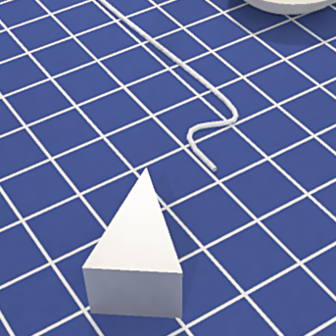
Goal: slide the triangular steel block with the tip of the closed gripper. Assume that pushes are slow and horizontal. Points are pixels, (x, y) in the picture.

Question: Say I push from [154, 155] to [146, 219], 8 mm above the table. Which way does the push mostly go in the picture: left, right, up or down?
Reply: down

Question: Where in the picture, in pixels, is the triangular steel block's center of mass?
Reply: [139, 257]

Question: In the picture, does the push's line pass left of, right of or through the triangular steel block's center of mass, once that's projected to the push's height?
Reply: Through it

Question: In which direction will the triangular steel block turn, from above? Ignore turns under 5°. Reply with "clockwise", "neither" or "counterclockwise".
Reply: neither
